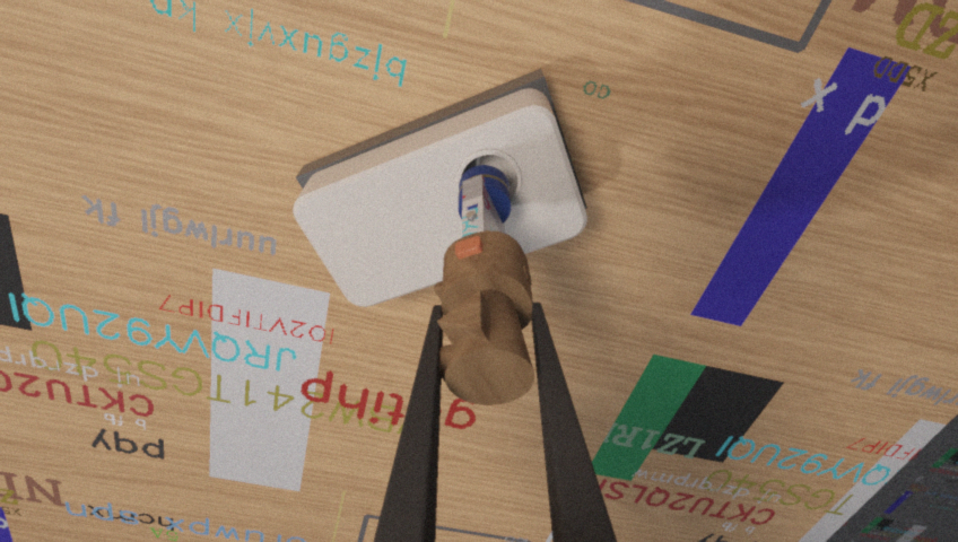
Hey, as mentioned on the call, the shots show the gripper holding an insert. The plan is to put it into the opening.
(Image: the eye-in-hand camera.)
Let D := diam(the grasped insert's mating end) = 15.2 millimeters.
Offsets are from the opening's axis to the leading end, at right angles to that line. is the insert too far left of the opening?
yes
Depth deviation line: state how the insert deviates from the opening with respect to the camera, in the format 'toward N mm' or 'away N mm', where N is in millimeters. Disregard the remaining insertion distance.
away 1 mm
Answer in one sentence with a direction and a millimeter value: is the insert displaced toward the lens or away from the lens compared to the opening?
It is displaced 1 mm away from the lens.
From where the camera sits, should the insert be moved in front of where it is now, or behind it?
in front
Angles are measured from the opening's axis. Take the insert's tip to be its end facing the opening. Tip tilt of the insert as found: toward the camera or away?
As found, the tip is tilted 9° toward the camera.
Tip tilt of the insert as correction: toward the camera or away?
As correction, the tip should be tilted 9° away from the camera.
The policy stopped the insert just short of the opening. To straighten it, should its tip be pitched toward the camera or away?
Its tip should be pitched away from the camera.
